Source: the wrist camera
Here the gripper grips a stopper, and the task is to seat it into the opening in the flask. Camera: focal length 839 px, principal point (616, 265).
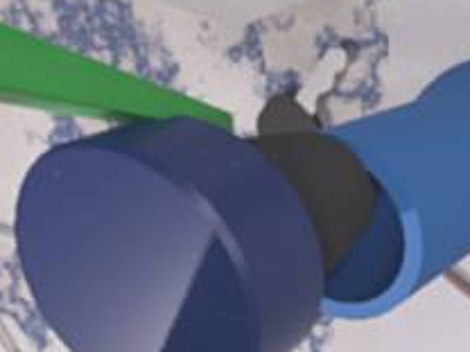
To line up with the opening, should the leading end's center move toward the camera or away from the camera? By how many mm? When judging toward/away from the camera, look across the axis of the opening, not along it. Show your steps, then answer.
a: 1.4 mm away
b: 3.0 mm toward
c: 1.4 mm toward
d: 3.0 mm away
Leading end at (320, 190), opening at (334, 230)
Gap along the axis ≈ 1.8 mm
Pushed straight in, it lands at (326, 187)
Its miss has a component of 13.0 px toward the camera
Scale that way ≈ 4.28 px/mm
Offset = 13.0 / 4.28 = 3.0 mm
So: d
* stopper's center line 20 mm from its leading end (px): (246, 226)
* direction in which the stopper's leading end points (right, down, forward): [0.30, -0.38, 0.88]
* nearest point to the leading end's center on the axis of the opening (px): (329, 233)
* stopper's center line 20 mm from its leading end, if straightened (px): (246, 221)
